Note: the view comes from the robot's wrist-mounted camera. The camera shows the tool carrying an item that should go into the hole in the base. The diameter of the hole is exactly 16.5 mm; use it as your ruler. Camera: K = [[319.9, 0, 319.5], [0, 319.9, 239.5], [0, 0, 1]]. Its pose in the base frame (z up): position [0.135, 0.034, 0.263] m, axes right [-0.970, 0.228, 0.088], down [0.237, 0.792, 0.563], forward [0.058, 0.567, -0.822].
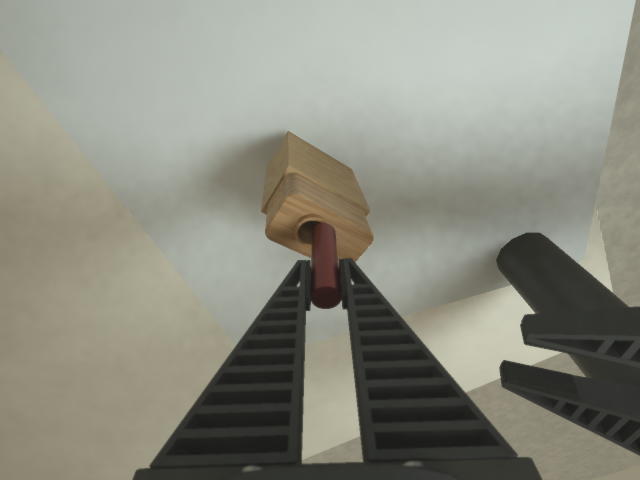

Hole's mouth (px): [312, 232]
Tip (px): [323, 233]
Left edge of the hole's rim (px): [297, 234]
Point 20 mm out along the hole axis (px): [314, 253]
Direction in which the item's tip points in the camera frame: [-0.01, -0.56, 0.83]
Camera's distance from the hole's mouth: 18.3 cm
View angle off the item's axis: 33°
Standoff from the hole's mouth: 3.5 mm
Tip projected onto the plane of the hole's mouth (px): [323, 229]
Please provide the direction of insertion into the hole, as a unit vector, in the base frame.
[0.00, 0.00, -1.00]
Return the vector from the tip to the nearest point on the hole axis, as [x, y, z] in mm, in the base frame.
[6.4, 0.1, 0.0]
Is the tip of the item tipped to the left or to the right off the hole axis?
Right
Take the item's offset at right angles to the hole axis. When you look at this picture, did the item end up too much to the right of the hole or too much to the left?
right
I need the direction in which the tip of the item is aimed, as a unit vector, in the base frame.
[-0.07, 0.03, -1.00]
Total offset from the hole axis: 6.4 mm
